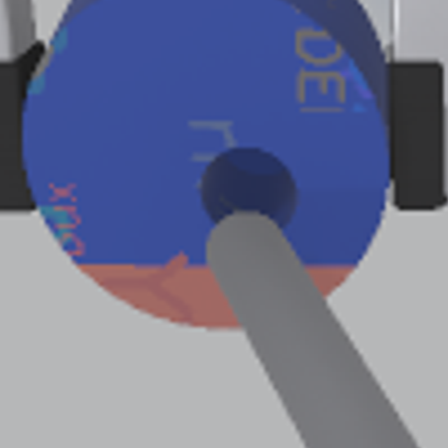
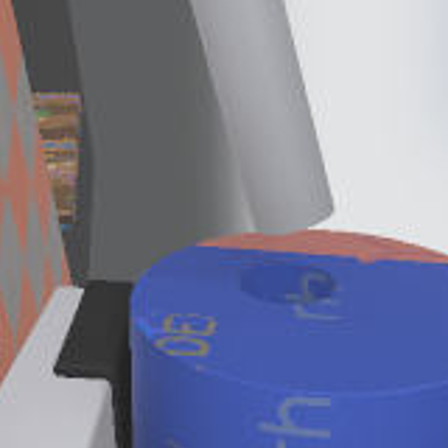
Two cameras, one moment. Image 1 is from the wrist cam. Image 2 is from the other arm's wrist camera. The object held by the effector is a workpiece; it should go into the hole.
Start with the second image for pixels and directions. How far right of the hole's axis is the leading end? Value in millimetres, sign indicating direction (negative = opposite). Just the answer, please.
0.5
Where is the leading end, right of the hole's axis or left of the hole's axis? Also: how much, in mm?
0.5 mm right
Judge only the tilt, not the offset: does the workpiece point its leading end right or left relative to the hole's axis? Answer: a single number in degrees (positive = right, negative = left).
17
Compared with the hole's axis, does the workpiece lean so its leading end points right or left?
Right
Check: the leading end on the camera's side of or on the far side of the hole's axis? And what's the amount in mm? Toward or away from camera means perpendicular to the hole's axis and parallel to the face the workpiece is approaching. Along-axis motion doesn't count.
4.3 mm to the far side
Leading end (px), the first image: (246, 250)
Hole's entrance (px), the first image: (249, 194)
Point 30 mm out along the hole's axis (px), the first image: (228, 306)
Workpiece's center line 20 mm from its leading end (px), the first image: (287, 321)
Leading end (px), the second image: (294, 217)
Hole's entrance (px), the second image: (287, 282)
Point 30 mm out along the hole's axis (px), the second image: (300, 1)
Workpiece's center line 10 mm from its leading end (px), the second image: (271, 131)
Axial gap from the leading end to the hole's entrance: 6.0 mm
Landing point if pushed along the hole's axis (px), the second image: (291, 267)
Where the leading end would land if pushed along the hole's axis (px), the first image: (249, 229)
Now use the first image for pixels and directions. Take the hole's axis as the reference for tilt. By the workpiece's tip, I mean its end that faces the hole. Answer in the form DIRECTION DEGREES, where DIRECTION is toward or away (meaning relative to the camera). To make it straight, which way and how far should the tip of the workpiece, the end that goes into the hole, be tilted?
toward 5
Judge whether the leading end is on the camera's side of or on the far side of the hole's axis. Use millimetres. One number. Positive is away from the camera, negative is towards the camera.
4.2
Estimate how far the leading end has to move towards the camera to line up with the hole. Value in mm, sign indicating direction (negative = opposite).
4.2
